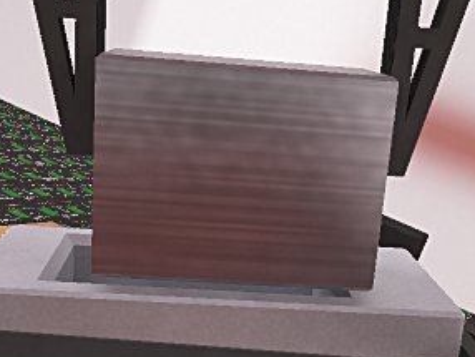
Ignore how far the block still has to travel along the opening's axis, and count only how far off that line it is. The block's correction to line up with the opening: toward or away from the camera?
Away
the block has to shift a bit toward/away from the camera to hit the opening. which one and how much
away, 6 mm
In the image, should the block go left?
Yes
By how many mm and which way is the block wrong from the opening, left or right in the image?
6 mm right
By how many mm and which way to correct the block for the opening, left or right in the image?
6 mm left
